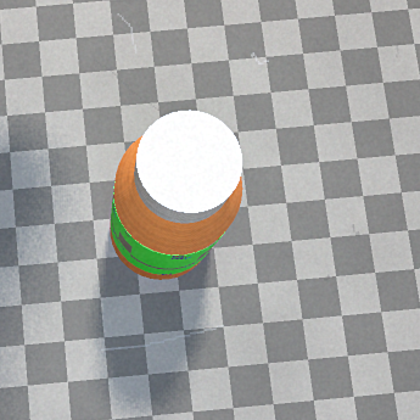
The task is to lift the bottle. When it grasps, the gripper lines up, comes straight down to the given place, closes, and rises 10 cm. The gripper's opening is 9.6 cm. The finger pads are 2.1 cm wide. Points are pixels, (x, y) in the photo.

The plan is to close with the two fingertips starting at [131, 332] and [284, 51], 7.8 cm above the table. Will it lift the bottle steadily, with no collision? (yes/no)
yes
